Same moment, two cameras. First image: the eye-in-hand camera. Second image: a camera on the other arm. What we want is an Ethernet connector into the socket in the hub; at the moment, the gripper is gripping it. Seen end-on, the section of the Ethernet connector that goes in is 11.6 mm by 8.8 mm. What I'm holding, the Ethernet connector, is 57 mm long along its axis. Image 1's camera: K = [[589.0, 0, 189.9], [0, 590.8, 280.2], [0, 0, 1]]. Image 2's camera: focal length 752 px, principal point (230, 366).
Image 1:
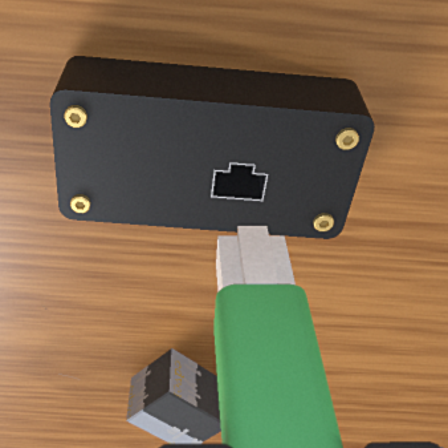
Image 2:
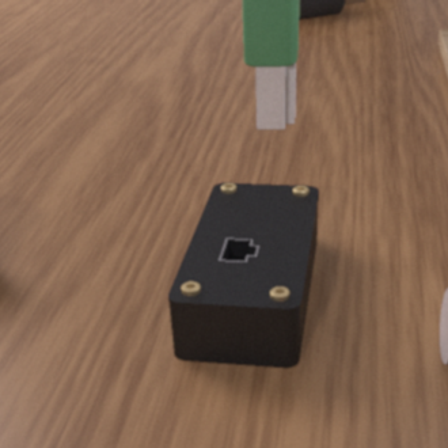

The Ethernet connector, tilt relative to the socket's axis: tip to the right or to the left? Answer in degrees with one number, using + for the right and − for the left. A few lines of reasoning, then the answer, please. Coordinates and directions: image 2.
Tip at (272, 120)
20 mm back along its center line: (271, 34)
If it were straight, that would be at (272, 33)
The difference has a component of 0.7 px to the left
At about 4.4 px/mm, that's 0.7 / 4.4 = 0.2 mm
Its back end leans asin(0.2 / 20) = 1° that way, so its tip points to the right
Answer: 1
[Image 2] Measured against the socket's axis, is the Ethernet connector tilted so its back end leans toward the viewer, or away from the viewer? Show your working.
Tip at (272, 120)
20 mm back along its center line: (271, 34)
If it were straight, that would be at (272, 33)
The difference has a component of 1.0 px toward the viewer
At about 1.19 px/mm, that's 1.0 / 1.19 = 0.8 mm
Its back end leans asin(0.8 / 20) = 2° that way, so its tip points away from the viewer
Answer: Toward
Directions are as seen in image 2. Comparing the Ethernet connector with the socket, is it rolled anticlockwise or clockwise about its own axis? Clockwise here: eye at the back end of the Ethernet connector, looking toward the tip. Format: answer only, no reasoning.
Anticlockwise
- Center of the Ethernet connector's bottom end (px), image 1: (249, 249)
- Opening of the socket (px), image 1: (239, 185)
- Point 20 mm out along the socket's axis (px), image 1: (243, 238)
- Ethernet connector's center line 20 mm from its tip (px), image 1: (262, 333)
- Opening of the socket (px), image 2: (236, 250)
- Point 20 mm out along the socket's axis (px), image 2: (233, 181)
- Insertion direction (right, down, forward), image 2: [0.03, 0.79, 0.62]
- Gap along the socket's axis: 35.9 mm
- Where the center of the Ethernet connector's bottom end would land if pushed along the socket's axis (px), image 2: (272, 249)
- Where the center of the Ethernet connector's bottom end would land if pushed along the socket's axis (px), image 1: (240, 147)
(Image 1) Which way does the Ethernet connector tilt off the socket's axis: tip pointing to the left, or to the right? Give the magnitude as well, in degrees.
2 deg left
